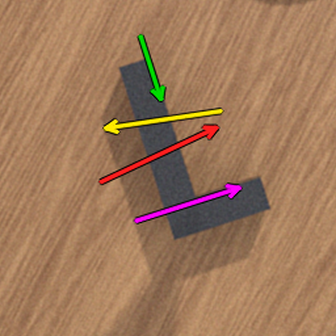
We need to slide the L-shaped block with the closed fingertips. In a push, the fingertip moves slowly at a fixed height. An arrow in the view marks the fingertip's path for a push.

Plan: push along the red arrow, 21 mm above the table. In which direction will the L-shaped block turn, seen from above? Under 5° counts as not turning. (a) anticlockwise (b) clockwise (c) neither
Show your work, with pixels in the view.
The push goes from (101, 181) to (216, 127).
In the view, it goes mostly right.
The center of mass is at (181, 162).
The push's line passes above the center of mass.
Pushing right, above the center of mass, turns it clockwise.
Answer: b
